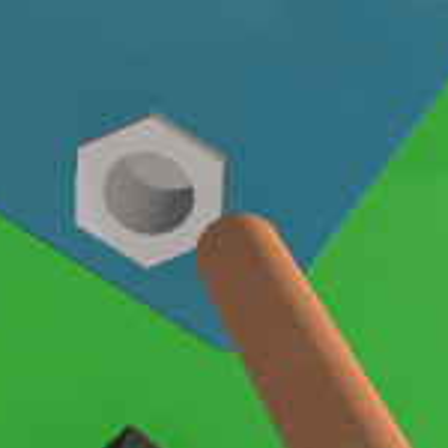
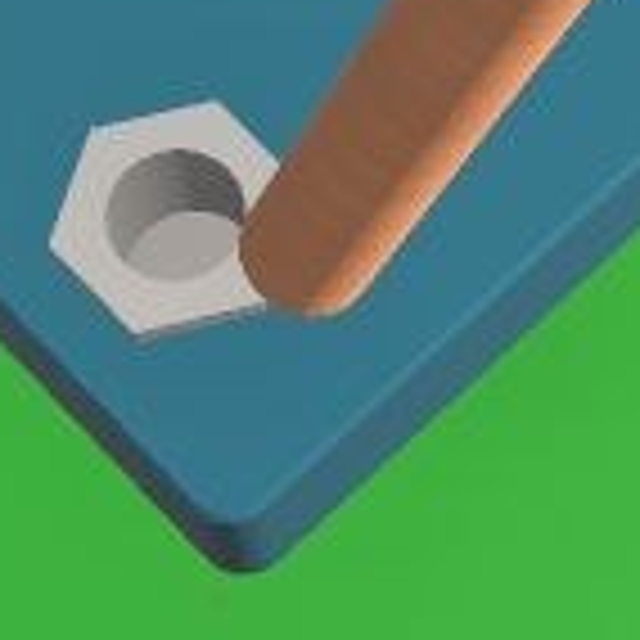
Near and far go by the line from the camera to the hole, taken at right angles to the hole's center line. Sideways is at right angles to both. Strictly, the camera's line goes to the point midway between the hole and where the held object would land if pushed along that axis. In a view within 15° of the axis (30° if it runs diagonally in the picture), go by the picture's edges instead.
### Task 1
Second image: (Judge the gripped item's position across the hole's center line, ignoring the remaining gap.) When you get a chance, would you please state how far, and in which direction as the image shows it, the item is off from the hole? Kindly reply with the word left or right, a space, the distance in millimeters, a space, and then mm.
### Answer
right 10.0 mm
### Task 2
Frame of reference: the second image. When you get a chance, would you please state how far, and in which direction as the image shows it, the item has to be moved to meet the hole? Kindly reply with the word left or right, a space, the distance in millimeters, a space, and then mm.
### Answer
left 10.0 mm
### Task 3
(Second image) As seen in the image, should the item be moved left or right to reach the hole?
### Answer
Left
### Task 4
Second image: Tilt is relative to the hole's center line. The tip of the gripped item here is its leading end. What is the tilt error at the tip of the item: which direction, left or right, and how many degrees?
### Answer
Left, 19.5°
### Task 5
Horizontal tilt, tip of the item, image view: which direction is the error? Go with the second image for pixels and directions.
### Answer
Left
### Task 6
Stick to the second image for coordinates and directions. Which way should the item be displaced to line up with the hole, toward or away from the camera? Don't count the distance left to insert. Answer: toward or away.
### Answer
away
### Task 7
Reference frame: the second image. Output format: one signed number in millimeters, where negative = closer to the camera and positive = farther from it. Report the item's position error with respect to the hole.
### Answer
-9.8
